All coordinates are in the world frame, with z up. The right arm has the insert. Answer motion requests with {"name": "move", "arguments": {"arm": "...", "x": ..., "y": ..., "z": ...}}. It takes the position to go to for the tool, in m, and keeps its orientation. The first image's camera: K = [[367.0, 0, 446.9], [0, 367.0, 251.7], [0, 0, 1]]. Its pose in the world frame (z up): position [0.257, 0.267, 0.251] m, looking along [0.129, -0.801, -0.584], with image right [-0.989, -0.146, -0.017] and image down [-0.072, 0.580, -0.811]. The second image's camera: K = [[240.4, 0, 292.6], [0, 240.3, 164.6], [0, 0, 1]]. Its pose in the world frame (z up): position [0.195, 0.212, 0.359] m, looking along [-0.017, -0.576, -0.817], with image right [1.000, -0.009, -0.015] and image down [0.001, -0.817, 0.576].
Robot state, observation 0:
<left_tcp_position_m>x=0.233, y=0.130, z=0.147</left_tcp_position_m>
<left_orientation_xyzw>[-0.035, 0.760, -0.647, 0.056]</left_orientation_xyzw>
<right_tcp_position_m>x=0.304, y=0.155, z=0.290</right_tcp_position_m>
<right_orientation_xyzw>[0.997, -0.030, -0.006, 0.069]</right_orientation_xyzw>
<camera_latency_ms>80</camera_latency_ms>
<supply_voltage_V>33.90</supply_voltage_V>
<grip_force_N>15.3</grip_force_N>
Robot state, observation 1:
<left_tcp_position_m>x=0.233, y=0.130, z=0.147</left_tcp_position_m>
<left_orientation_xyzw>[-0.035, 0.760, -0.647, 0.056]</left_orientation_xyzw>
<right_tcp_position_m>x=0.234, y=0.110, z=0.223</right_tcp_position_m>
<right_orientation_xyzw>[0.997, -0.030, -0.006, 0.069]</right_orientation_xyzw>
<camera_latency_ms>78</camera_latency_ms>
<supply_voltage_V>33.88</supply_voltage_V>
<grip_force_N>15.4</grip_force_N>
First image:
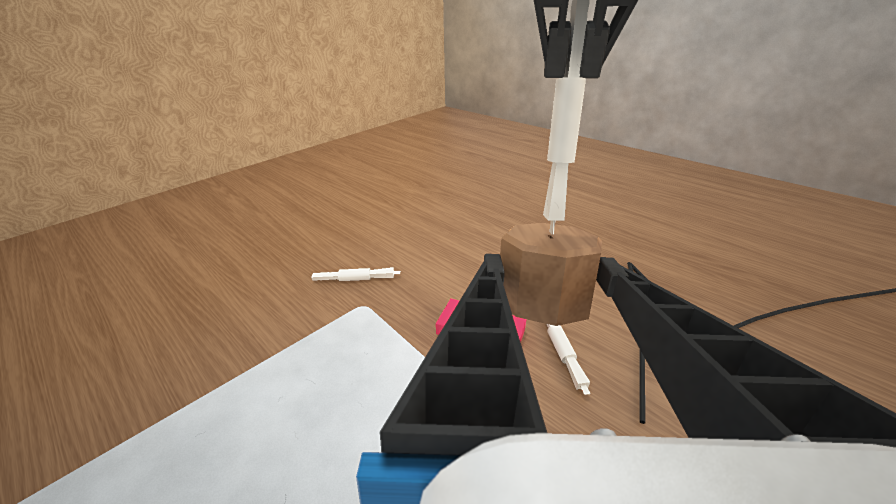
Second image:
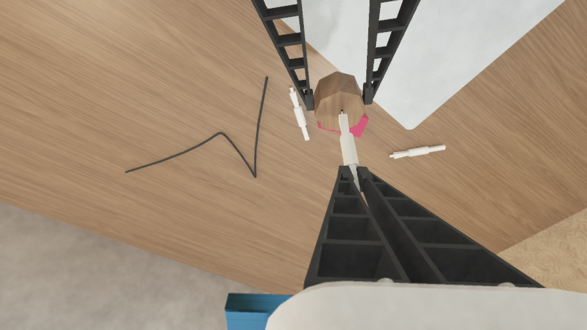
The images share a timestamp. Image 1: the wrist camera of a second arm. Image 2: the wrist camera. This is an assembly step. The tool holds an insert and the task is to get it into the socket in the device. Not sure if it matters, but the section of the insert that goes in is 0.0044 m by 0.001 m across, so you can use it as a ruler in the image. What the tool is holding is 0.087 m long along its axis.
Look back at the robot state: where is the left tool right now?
x=0.233, y=0.130, z=0.147

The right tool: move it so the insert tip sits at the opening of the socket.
{"name": "move", "arguments": {"arm": "right", "x": 0.234, "y": 0.111, "z": 0.221}}
